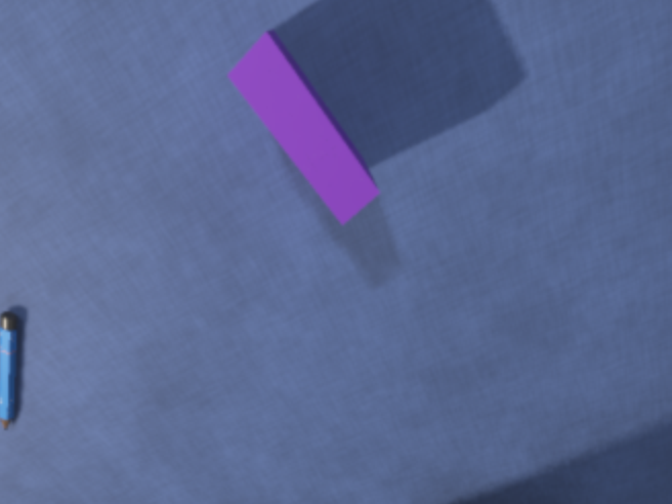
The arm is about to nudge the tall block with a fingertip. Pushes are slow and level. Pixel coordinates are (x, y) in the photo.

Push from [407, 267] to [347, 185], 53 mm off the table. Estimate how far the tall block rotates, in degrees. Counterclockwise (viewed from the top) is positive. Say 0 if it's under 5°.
0
